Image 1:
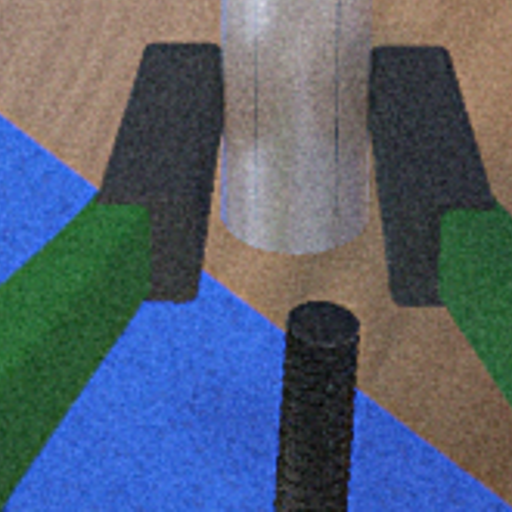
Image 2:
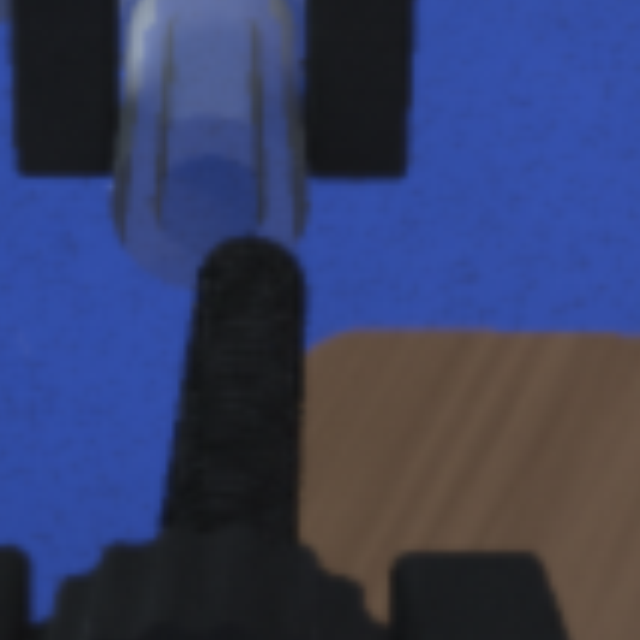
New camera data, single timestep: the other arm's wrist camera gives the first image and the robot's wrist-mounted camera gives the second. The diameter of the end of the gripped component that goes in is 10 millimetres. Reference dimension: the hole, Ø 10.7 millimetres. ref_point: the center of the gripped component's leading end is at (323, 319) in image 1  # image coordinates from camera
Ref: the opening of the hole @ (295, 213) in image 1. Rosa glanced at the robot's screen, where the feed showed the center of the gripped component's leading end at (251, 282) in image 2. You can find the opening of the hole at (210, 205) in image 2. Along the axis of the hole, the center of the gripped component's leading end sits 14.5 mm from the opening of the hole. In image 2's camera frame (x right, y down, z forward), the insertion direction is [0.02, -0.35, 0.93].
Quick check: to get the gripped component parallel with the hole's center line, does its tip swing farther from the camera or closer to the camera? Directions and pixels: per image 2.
Closer
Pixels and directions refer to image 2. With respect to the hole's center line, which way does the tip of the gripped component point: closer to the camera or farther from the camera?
Farther
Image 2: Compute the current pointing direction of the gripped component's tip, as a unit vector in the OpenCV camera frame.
[0.07, -0.31, 0.95]
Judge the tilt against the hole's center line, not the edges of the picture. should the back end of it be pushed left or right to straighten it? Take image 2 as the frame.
right
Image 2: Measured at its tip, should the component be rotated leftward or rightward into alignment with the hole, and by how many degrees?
Leftward, 3°
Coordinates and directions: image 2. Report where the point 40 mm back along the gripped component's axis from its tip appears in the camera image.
(228, 539)
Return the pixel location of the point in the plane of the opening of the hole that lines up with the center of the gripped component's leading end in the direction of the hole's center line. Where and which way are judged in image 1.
(324, 213)
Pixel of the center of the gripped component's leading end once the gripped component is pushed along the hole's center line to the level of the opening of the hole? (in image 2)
(249, 206)
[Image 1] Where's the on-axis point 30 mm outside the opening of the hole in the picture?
(293, 429)
